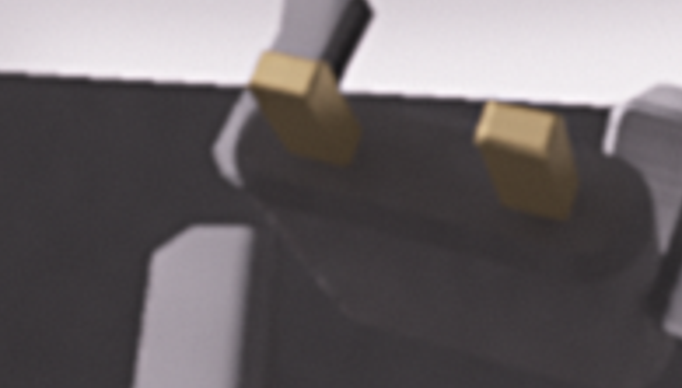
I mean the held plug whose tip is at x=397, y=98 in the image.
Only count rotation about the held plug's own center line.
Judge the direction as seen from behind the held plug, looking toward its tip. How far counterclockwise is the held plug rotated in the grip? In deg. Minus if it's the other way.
-5
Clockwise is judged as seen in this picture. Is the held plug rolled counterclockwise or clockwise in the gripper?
counterclockwise
